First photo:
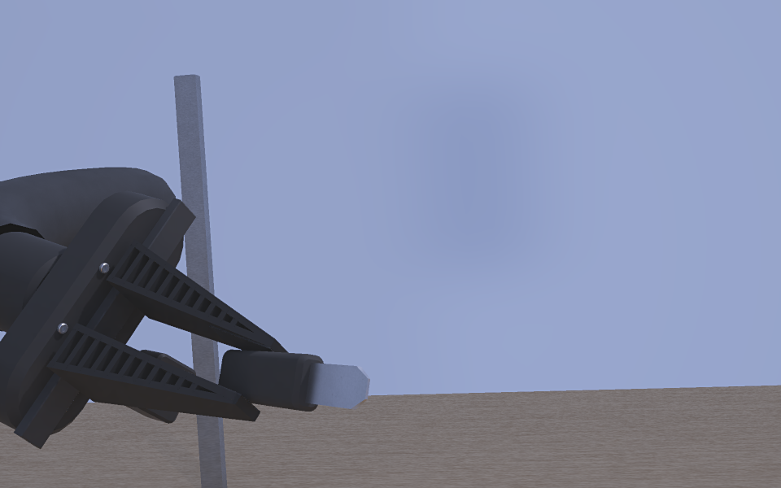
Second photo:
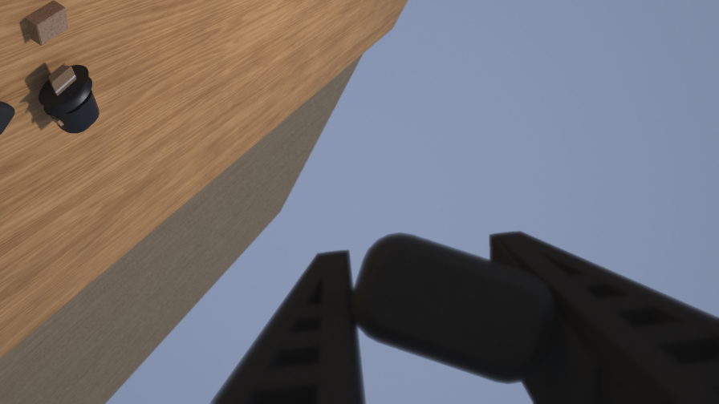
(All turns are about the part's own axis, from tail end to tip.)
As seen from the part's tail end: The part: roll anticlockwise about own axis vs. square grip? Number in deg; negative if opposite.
-24
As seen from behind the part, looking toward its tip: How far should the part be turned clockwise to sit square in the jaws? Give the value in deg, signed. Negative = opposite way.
-24
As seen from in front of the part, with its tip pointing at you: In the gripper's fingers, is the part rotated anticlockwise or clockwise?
anticlockwise
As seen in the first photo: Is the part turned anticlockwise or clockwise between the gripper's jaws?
anticlockwise
